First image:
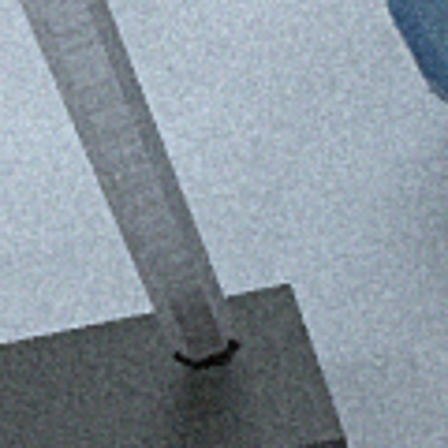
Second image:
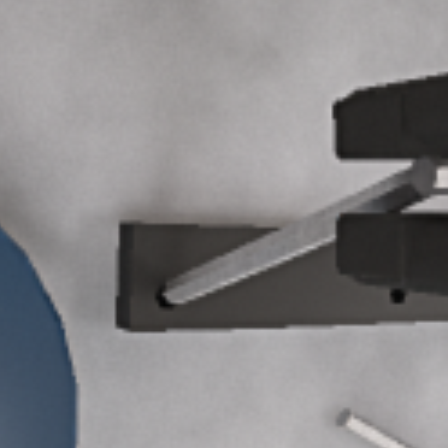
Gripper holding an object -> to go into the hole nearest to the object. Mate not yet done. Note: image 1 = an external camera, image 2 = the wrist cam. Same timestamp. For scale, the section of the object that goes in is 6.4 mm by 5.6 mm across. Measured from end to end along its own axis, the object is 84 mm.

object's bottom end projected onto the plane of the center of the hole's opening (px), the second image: (168, 291)
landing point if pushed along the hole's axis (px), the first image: (206, 358)
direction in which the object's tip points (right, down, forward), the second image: [-0.45, 0.30, 0.84]
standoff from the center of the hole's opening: 2.7 mm
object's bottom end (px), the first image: (202, 334)
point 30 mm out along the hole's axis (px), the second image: (226, 312)
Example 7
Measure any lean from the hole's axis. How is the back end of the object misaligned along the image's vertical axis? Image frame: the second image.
Tilted up
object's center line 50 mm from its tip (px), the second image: (314, 230)
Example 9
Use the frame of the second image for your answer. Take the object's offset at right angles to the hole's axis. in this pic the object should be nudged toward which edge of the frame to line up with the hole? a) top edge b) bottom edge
b
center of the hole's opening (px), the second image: (167, 297)
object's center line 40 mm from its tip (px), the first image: (88, 62)
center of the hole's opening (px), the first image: (206, 350)
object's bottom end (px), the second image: (173, 293)
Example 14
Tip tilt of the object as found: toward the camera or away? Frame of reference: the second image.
As found, the tip is tilted 5° toward the camera.
